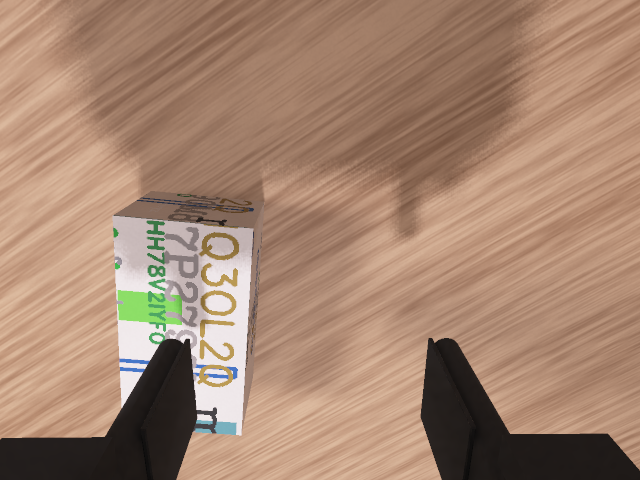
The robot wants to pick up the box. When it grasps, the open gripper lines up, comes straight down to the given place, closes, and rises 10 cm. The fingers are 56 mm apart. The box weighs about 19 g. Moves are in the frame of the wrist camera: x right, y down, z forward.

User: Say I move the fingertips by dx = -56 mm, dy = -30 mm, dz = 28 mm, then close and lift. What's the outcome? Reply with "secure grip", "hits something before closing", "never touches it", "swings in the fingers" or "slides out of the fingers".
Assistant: hits something before closing

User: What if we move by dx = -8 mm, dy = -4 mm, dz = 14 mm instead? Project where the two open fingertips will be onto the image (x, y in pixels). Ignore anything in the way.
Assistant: (181, 348) and (384, 347)

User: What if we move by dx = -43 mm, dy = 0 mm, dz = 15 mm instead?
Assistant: (53, 362) and (257, 361)

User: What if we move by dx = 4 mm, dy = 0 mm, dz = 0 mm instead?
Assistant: (209, 379) and (438, 378)

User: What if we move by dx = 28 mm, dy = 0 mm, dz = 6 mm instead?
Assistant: (311, 371) and (527, 370)

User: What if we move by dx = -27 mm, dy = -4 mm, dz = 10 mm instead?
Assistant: (100, 354) and (313, 354)

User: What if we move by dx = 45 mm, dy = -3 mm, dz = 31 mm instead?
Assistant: (365, 339) and (542, 339)

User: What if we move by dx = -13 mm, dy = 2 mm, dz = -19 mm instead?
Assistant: (101, 419) and (381, 418)

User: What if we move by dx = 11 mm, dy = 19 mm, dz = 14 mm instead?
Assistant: (247, 432) and (450, 431)
